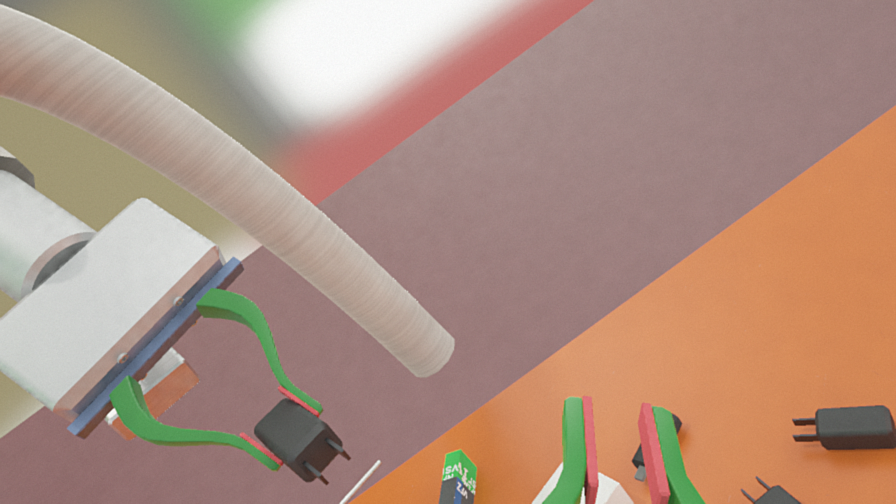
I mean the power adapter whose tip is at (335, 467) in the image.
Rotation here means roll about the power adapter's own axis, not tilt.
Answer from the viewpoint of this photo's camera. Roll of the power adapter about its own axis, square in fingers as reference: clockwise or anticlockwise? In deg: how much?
clockwise, 5.5°

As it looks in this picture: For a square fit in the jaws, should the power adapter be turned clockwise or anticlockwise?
anticlockwise
